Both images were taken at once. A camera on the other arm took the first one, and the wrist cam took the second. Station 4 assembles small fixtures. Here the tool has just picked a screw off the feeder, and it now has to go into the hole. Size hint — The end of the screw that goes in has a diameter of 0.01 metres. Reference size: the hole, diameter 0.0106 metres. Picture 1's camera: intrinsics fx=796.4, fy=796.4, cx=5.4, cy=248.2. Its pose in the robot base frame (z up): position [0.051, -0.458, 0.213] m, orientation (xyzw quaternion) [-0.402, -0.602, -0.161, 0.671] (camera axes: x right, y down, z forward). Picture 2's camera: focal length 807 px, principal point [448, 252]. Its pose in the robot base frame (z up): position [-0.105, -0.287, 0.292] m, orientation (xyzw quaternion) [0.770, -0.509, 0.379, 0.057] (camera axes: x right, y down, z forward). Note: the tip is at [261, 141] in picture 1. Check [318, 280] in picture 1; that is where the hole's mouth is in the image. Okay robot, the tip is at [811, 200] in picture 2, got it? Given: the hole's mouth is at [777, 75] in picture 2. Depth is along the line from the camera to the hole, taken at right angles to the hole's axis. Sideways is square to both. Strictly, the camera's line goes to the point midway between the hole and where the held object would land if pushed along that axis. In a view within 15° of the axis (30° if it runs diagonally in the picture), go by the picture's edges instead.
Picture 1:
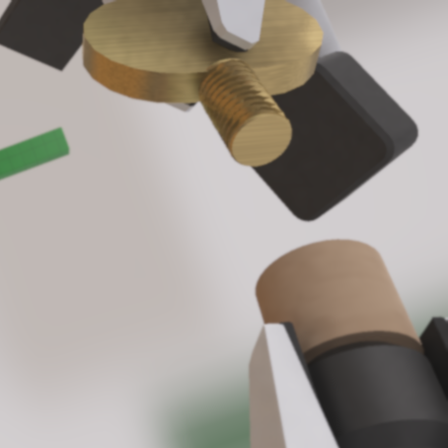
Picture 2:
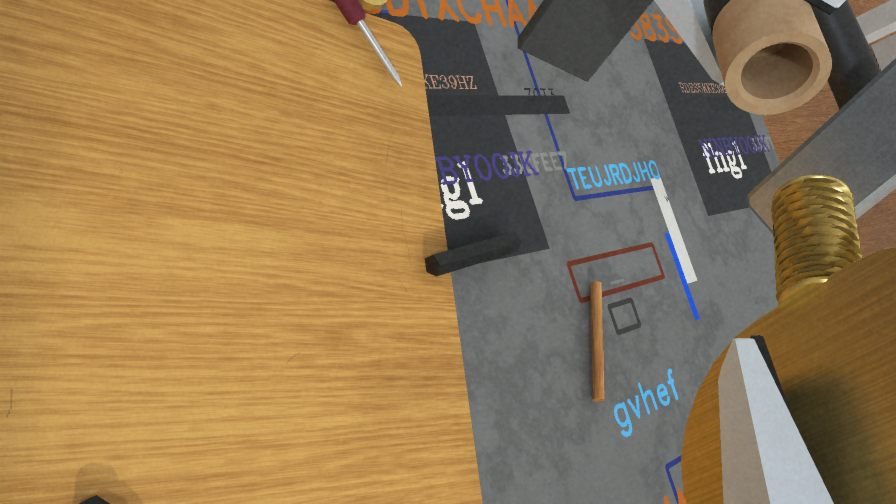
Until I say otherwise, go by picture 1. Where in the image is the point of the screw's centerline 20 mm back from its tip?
[219, 75]
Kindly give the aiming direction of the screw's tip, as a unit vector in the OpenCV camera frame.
[0.12, 0.67, -0.74]
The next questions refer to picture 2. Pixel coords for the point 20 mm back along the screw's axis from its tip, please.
[823, 323]
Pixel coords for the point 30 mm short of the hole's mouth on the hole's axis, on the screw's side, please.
[823, 214]
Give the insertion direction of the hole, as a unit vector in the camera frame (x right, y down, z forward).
[0.06, -0.75, 0.65]
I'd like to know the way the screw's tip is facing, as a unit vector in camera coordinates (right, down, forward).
[0.21, -0.75, 0.62]
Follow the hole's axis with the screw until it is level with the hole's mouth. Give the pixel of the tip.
[768, 66]
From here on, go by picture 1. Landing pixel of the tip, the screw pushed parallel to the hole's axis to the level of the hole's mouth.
[316, 291]
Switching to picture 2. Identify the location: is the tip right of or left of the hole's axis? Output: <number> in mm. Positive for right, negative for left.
-1
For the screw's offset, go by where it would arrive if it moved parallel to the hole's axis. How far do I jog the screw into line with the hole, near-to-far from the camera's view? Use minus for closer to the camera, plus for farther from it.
+2 mm
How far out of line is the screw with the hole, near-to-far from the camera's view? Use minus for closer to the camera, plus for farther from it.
-2 mm
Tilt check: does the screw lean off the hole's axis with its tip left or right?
Right
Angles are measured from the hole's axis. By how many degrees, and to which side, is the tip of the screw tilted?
8° to the right
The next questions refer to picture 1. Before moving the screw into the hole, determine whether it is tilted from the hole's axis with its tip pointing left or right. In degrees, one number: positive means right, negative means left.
8
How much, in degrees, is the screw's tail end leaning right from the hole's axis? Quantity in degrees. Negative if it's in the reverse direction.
-8
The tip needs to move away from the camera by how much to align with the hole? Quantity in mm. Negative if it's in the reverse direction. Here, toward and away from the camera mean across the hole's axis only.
-2
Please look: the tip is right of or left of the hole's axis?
Left
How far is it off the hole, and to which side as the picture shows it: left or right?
1 mm to the left
